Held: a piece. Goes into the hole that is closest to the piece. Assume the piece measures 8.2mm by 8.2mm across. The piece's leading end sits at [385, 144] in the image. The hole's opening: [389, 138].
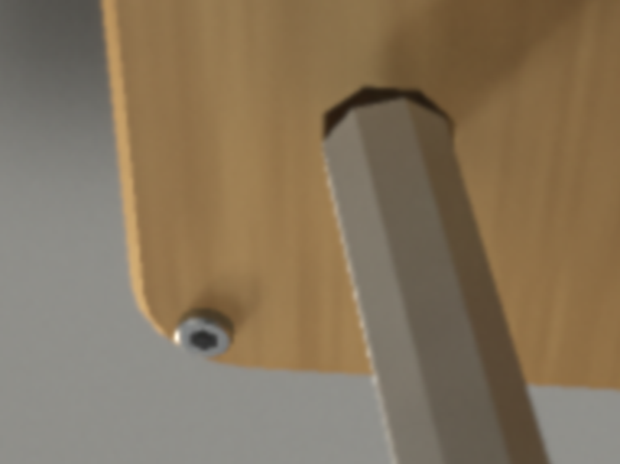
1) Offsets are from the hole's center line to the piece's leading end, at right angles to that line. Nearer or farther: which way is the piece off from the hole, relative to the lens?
Nearer
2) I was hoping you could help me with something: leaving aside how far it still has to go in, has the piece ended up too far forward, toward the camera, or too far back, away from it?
forward
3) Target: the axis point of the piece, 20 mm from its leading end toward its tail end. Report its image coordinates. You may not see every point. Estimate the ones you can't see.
[445, 368]
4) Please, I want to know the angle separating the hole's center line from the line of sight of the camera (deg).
42 deg
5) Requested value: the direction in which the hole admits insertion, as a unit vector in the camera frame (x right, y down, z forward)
[0.00, -0.72, 0.69]
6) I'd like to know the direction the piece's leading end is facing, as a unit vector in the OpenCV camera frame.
[-0.23, -0.71, 0.67]
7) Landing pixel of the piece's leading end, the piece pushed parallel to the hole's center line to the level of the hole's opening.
[386, 122]
